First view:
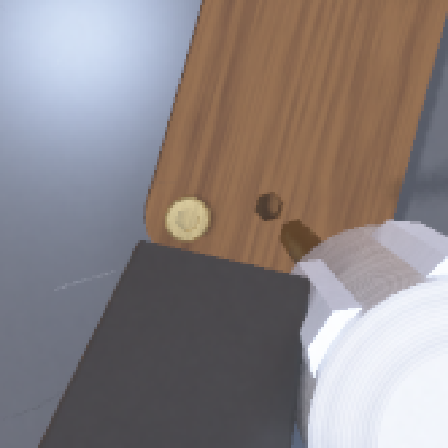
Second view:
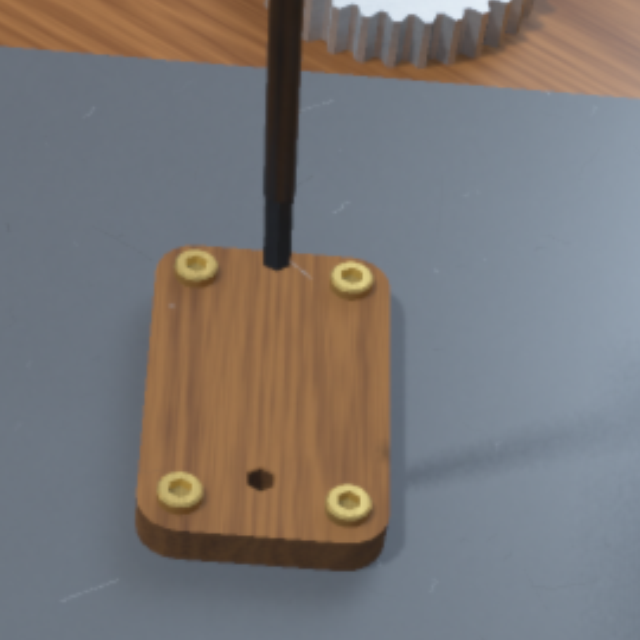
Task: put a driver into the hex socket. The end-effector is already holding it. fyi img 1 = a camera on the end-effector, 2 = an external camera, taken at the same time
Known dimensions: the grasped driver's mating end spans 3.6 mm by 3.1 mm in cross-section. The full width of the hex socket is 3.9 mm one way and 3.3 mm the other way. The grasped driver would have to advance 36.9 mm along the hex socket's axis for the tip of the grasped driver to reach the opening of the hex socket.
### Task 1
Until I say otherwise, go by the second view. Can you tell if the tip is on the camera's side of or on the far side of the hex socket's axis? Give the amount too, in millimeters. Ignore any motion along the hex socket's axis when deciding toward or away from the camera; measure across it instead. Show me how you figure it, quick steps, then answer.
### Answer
Tip at [276, 261], hex socket at [260, 479]
Gap along the axis ≈ 36.9 mm
Pushed straight in, it lands at [252, 477]
Its miss has a component of 0.2 px away from the camera
Scale that way ≈ 5.91 px/mm
Offset = 0.2 / 5.91 = 0.0 mm
So: 0.0 mm
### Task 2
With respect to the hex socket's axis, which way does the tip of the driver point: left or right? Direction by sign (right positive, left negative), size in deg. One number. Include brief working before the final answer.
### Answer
Tip at [276, 261]
30 mm back along its center line: [285, 36]
If it were straight, that would be at [301, 39]
The difference has a component of 16.6 px left
At about 9.85 px/mm, that's 16.6 / 9.85 = 1.7 mm
Its back end leans asin(1.7 / 30) = 3° that way, so its tip points right
So: 3
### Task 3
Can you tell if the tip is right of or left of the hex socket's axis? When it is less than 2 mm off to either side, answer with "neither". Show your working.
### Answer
Tip at [276, 261], hex socket at [260, 479]
Gap along the axis ≈ 36.9 mm
Pushed straight in, it lands at [252, 477]
Its miss has a component of 8.2 px left
Scale that way ≈ 7.8 px/mm
Offset = 8.2 / 7.8 = 1.1 mm
So: neither
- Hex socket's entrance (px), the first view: [269, 207]
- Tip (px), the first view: [294, 234]
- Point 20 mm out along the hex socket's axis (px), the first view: [286, 222]
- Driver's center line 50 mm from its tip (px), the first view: [332, 279]
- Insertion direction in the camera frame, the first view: [-0.19, 0.08, 0.98]
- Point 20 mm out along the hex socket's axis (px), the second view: [273, 368]
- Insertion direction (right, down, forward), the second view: [-0.07, 0.54, 0.84]
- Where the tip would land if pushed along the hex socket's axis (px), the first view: [262, 204]
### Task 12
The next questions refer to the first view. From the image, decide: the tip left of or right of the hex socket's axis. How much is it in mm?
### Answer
Left, 1.0 mm
